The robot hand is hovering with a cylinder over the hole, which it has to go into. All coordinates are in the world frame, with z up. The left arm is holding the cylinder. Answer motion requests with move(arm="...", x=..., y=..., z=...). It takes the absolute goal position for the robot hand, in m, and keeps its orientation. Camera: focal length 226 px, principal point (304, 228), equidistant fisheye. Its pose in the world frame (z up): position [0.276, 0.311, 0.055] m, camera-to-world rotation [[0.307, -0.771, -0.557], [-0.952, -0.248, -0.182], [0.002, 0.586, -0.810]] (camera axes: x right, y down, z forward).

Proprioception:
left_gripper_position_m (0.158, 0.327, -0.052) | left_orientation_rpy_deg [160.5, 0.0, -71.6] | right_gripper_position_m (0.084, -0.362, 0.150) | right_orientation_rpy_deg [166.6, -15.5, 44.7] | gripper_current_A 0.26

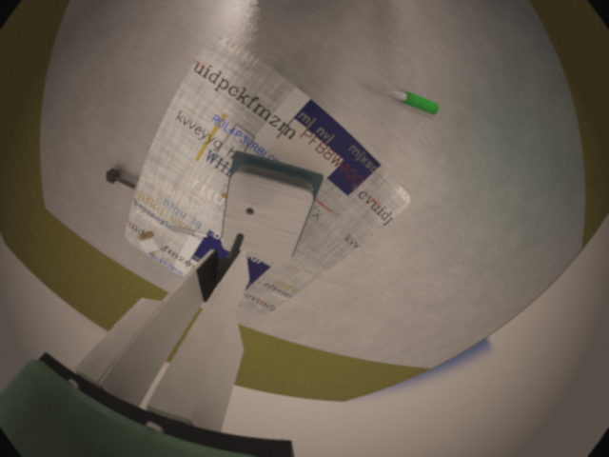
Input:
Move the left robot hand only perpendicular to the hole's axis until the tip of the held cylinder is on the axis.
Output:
move(arm="left", x=0.158, y=0.327, z=-0.052)
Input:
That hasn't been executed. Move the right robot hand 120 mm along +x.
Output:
move(arm="right", x=0.204, y=-0.362, z=0.150)
